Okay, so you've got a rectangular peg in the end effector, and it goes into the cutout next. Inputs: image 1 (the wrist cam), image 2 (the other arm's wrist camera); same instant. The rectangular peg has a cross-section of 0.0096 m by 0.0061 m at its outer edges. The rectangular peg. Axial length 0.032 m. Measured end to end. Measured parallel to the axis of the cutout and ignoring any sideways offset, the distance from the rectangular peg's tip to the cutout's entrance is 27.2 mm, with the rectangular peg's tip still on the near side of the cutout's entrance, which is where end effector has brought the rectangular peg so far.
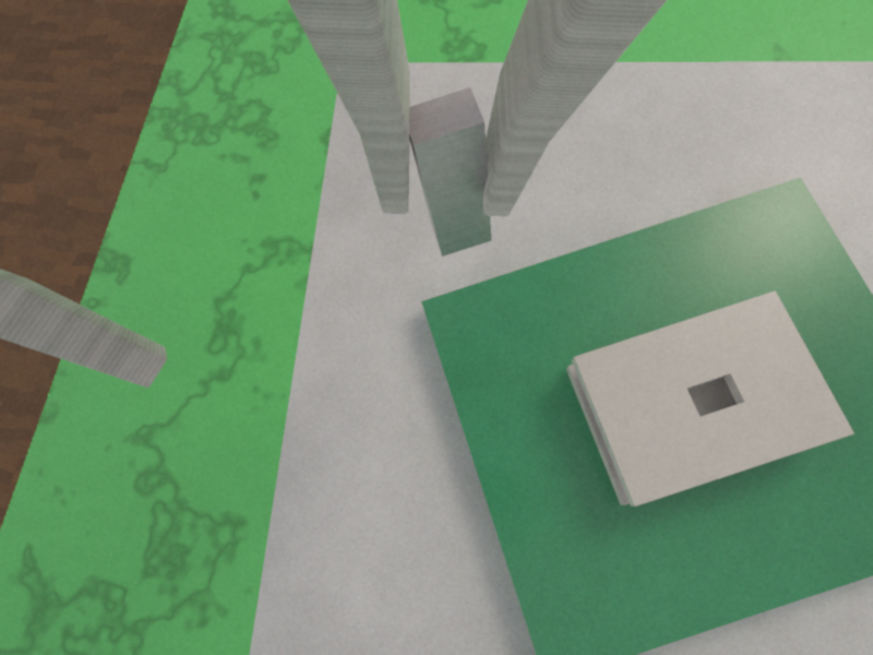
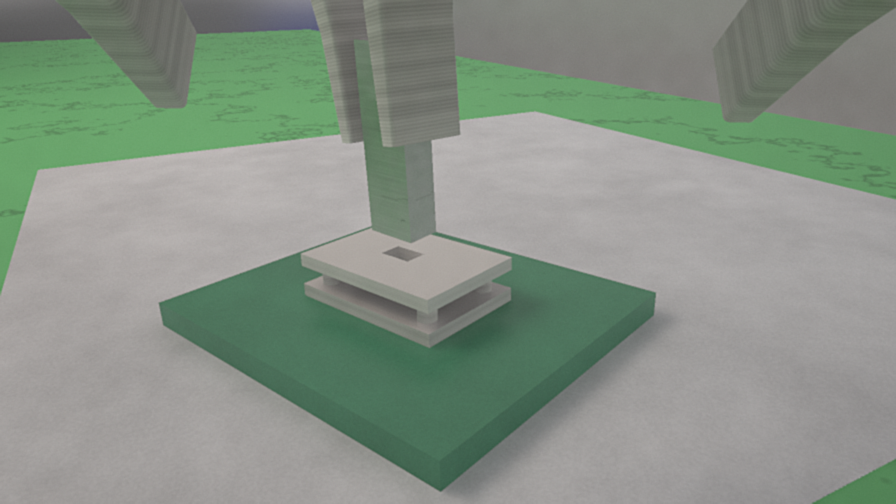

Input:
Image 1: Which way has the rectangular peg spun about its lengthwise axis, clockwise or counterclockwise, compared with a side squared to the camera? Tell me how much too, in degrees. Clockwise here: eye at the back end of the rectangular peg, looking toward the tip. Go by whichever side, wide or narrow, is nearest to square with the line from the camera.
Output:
counterclockwise, 9°
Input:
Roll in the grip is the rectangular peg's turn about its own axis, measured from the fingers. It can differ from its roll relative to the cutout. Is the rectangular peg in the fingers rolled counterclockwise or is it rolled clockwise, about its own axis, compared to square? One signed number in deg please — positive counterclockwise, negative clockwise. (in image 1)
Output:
16
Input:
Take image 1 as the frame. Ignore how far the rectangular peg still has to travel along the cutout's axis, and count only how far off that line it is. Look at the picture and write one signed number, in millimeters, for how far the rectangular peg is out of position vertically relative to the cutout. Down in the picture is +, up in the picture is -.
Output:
-26.0 mm
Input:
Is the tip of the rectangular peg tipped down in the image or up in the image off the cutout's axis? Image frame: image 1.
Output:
down
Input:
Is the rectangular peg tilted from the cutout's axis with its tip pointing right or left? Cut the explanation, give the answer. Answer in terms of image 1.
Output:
right
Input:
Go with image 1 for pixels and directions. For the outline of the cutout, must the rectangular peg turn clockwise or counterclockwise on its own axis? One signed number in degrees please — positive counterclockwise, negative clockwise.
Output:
1
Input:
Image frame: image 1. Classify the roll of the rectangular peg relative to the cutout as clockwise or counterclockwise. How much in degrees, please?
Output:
clockwise, 1°
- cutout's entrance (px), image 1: (715, 394)
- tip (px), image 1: (461, 234)
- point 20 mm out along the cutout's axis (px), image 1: (761, 375)
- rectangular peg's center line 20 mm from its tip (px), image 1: (451, 169)
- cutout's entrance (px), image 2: (402, 253)
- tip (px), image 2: (403, 230)
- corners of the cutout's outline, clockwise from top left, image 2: (381, 253), (398, 246), (424, 254), (407, 261)
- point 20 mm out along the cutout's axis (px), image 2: (399, 181)
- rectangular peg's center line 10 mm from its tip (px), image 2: (399, 175)
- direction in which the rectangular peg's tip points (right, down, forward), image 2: [0.04, 0.91, 0.42]
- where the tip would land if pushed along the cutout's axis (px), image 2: (410, 367)
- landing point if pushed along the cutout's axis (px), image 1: (466, 287)
